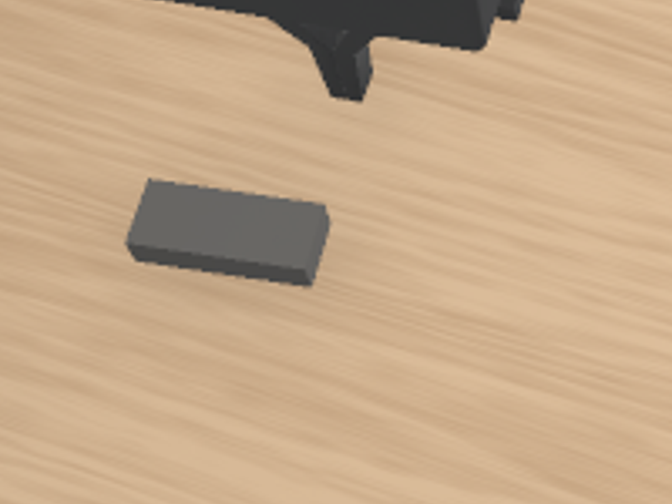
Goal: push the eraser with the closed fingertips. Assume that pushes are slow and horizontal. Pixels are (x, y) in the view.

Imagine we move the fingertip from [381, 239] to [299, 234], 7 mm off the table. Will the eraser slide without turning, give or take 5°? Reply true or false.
true
